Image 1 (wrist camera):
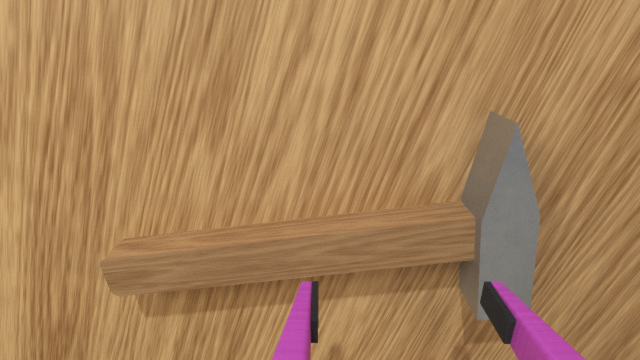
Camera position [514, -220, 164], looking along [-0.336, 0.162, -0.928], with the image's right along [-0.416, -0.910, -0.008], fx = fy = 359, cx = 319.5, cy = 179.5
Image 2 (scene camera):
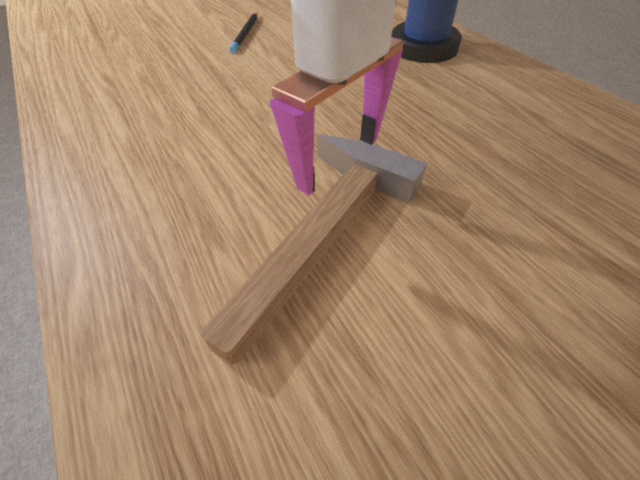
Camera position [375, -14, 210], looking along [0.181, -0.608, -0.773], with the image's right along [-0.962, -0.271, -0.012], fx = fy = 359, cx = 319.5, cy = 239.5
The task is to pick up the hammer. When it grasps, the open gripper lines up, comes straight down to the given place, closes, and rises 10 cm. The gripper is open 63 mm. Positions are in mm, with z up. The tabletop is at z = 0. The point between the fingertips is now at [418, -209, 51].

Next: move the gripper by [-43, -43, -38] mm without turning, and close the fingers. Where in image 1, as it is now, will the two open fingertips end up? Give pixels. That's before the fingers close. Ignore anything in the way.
[430, 275] and [555, 276]

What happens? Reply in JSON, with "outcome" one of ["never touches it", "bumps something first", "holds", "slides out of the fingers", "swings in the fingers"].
{"outcome": "holds"}

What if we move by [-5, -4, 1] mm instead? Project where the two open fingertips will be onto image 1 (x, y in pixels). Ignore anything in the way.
[334, 298] and [496, 299]

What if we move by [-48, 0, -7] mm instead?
[362, 358] and [502, 359]
